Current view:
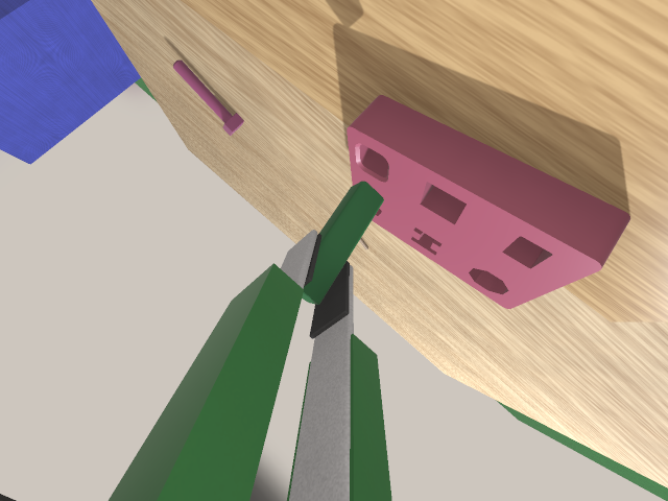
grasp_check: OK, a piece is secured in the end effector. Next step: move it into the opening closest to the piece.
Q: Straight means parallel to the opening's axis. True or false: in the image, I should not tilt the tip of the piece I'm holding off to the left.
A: True

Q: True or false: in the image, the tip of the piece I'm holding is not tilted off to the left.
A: False

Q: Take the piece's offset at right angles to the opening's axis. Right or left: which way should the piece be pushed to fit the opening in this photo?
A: It should be pushed to the left.

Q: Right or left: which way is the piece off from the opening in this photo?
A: It's off to the right.

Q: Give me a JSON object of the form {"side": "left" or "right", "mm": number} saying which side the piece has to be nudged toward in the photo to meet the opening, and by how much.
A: {"side": "left", "mm": 9.5}

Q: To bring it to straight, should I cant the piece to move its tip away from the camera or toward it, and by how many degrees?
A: Tip toward the camera, 7°

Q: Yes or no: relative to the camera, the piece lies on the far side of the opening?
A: No
